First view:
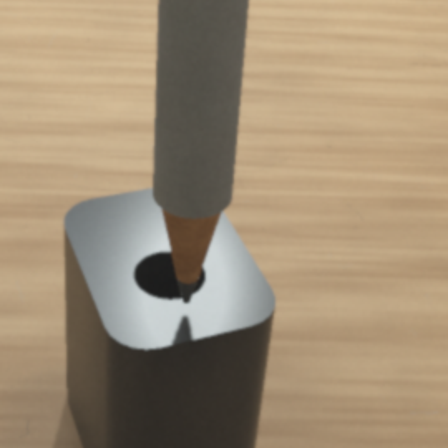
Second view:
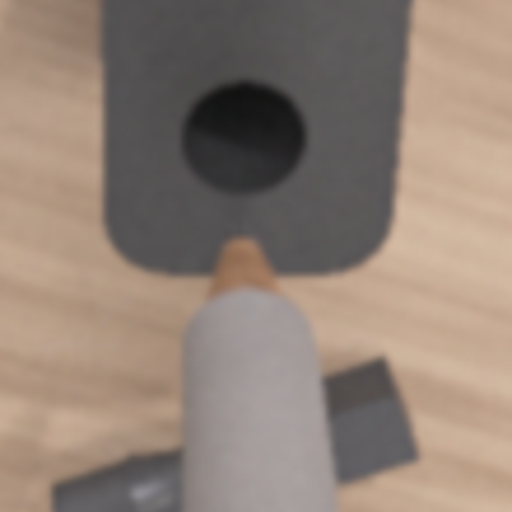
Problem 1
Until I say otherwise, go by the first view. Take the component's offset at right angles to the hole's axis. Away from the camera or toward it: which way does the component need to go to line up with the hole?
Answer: away

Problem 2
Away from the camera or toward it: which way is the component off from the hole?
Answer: toward

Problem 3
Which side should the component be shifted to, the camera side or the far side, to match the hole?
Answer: The far side, 10 mm.

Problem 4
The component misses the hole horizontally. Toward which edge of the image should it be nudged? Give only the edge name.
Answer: left

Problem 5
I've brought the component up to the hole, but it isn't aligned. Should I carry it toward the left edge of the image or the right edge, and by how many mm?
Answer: The left edge, 4 mm
